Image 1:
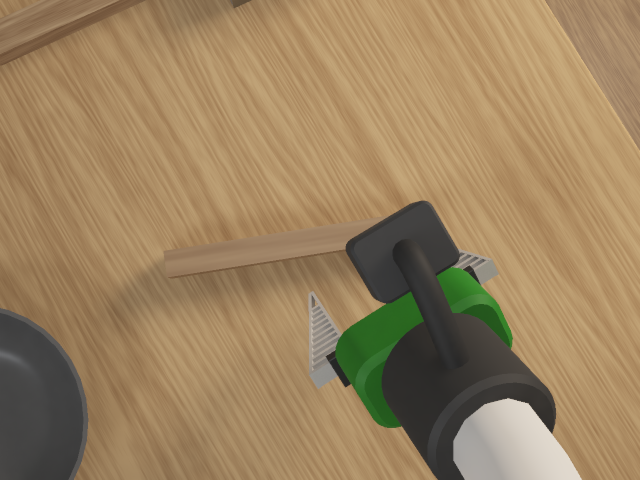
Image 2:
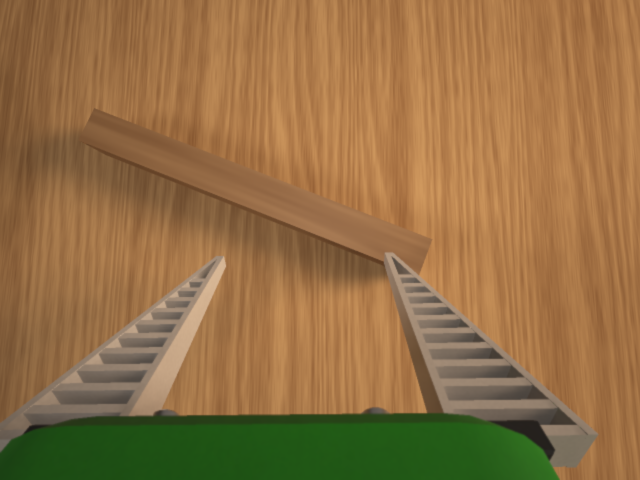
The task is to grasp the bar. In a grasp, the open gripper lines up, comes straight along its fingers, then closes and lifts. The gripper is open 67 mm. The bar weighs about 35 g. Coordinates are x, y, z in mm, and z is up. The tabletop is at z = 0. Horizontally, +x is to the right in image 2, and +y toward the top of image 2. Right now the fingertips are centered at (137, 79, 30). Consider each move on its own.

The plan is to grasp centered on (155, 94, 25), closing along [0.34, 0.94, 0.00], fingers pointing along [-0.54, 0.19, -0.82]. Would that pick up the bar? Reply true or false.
false

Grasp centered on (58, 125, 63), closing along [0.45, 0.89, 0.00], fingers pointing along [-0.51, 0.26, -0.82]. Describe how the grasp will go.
The fingers miss it, and close on air.

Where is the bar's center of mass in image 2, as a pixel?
(254, 193)
